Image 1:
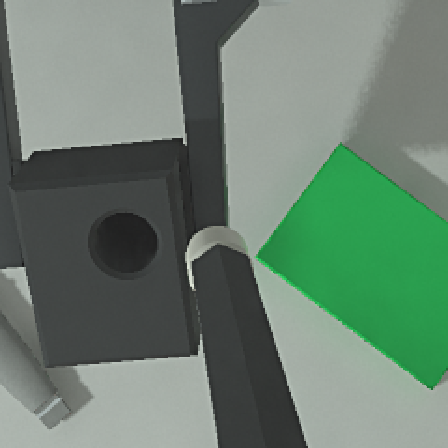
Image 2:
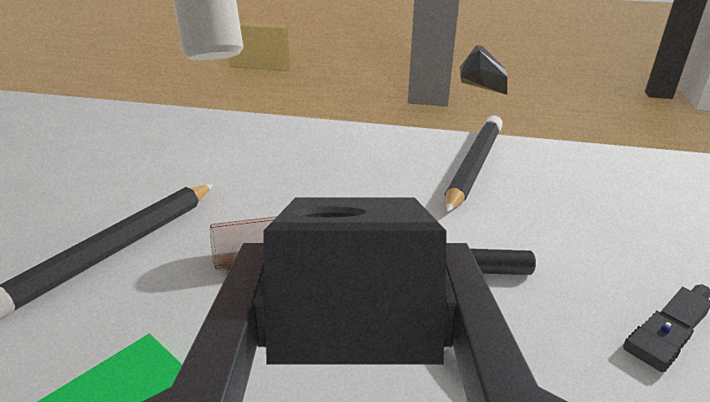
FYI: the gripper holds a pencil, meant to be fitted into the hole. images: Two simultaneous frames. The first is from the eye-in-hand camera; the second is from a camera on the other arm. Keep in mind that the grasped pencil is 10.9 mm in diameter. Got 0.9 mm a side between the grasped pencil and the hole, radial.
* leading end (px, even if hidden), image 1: (216, 254)
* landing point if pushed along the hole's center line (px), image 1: (225, 203)
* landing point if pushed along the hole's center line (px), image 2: (219, 216)
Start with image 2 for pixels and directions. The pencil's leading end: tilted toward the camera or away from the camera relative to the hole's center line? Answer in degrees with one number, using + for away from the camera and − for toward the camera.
1
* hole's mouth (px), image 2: (330, 211)
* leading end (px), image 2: (214, 56)
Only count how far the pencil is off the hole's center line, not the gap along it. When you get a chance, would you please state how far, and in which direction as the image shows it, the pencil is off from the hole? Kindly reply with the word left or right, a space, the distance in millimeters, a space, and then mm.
left 22 mm
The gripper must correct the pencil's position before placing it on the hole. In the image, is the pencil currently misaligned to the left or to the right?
To the left
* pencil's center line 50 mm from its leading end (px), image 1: (242, 365)
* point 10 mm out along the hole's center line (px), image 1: (118, 261)
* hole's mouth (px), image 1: (125, 244)
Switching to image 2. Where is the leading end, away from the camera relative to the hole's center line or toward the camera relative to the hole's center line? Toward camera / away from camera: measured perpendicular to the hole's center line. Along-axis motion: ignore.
toward
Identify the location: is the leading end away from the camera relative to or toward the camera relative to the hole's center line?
toward
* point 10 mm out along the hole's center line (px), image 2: (329, 162)
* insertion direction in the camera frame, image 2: [0.00, 0.99, 0.13]
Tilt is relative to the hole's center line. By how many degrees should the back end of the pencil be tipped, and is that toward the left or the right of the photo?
7°, toward the right.
